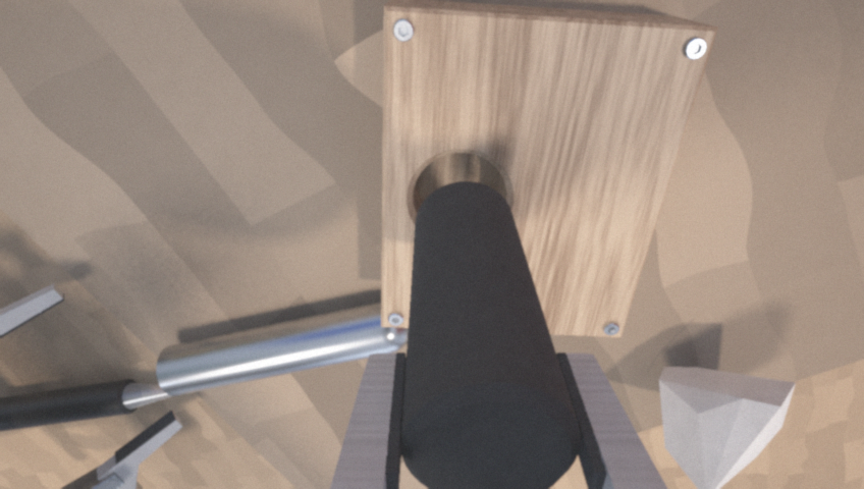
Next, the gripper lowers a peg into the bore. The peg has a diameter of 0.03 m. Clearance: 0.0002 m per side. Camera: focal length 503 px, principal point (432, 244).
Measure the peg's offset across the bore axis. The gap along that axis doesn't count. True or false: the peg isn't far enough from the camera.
False
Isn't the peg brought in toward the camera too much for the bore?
No
